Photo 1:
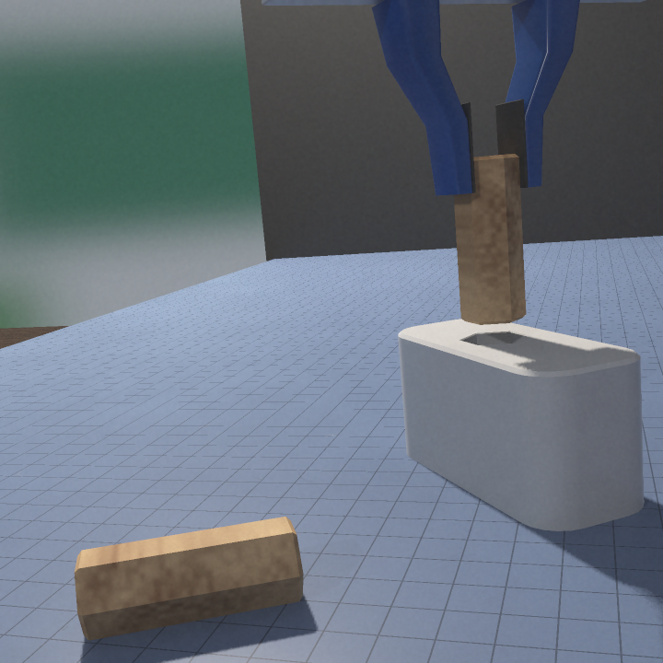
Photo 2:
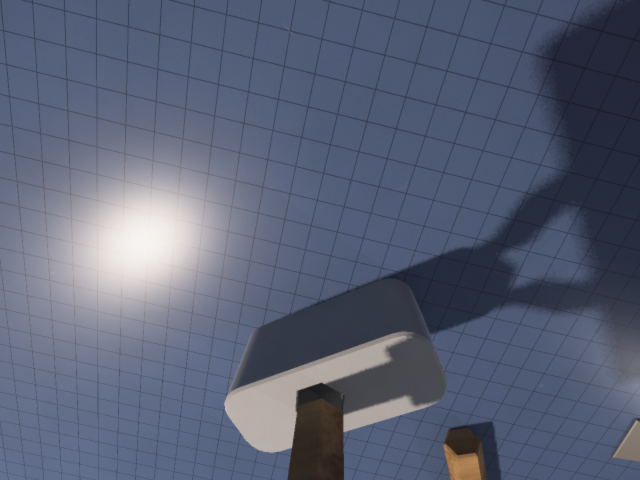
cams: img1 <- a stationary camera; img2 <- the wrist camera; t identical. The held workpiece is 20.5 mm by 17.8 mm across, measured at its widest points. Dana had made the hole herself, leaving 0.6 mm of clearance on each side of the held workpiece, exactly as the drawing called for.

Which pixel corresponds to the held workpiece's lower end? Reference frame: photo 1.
[493, 319]

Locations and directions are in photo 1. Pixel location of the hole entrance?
[494, 337]

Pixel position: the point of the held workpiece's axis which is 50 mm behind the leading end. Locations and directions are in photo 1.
[485, 161]

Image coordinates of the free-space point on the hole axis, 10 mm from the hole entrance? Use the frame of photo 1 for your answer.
[493, 307]

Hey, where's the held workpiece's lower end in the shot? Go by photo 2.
[319, 416]

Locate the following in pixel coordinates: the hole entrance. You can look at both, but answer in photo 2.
[319, 403]

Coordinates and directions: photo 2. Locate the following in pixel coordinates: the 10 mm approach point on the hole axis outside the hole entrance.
[318, 424]

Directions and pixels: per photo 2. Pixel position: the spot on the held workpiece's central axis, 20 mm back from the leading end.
[316, 464]

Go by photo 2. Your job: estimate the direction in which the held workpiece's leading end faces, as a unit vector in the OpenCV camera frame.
[0.06, -0.36, 0.93]

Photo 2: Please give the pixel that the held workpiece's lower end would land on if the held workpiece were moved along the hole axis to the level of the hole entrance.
[320, 403]

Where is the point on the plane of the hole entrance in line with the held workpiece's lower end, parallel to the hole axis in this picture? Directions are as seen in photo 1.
[494, 338]

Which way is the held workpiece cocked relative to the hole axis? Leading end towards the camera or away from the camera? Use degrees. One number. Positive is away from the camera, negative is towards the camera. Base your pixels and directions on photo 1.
0

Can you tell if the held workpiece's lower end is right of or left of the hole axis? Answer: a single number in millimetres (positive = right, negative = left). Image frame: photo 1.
0.0

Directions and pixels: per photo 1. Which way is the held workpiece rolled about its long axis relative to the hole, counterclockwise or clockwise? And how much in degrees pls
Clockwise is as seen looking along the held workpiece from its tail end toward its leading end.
0°

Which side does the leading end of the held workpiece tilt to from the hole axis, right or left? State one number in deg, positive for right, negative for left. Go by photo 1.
0

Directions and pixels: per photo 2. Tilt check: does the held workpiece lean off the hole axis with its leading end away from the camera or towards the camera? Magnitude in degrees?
0°
